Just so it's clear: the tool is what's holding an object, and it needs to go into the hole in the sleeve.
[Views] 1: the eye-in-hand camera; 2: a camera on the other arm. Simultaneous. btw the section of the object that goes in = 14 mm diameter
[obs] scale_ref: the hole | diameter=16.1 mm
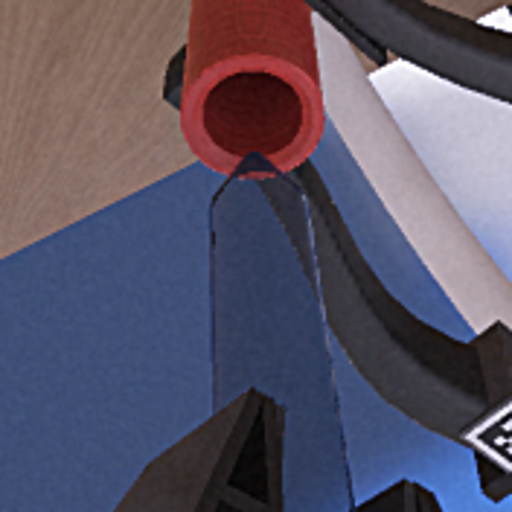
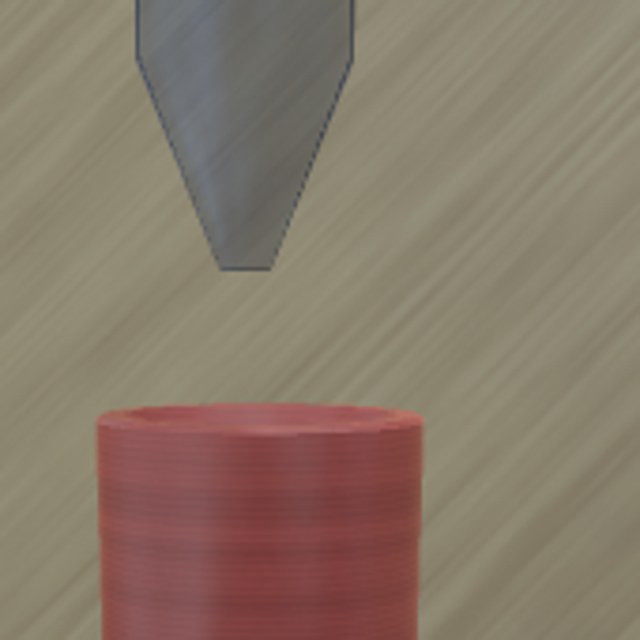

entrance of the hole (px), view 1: (252, 120)
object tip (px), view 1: (254, 160)
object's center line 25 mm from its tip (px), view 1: (264, 271)
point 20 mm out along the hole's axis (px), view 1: (254, 193)
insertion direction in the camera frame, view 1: [-0.03, -0.51, 0.86]
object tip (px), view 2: (245, 269)
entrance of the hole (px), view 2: (259, 414)
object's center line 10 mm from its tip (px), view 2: (245, 106)
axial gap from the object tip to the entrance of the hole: 9.4 mm
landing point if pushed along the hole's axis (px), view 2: (245, 415)
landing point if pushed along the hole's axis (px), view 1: (253, 128)

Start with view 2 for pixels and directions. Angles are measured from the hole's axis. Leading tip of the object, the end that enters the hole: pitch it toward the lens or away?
Toward the lens

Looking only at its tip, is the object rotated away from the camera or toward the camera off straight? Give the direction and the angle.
Away from the camera, 3°

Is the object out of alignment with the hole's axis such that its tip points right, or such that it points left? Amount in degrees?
0°

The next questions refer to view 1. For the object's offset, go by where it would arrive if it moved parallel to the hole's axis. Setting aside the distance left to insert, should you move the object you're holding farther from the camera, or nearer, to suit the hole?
Nearer

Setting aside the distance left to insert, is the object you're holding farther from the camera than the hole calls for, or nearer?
Farther

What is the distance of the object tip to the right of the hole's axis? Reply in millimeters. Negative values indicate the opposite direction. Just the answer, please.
0.1
